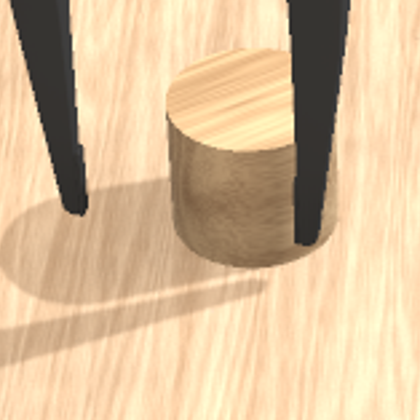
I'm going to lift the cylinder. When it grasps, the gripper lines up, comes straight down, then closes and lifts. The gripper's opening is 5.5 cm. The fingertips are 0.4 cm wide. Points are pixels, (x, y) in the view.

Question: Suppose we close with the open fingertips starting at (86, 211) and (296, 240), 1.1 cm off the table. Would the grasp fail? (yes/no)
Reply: yes
